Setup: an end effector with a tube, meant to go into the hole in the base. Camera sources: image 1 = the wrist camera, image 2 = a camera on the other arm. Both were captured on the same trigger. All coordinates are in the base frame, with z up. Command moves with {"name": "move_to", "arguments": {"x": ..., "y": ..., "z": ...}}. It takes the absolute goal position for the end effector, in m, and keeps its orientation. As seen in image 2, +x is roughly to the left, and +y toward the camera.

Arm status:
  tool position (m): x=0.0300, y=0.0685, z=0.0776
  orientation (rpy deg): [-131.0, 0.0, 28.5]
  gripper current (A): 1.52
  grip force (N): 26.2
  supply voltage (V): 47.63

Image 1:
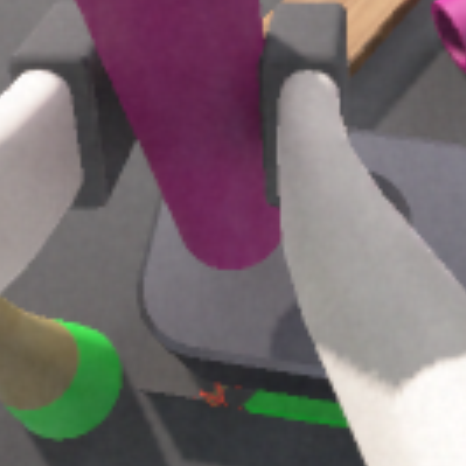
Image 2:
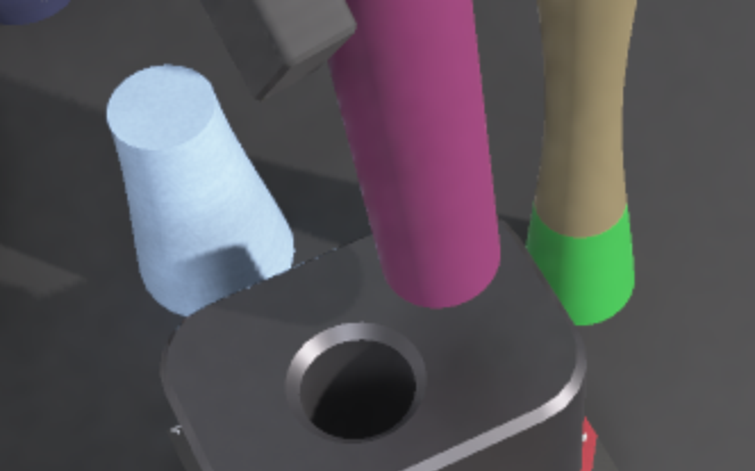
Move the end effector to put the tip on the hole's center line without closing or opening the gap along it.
{"name": "move_to", "arguments": {"x": 0.0438, "y": 0.0782, "z": 0.0776}}
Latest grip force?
26.2 N
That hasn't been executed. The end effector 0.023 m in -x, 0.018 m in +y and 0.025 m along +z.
{"name": "move_to", "arguments": {"x": 0.0070, "y": 0.0865, "z": 0.1026}}
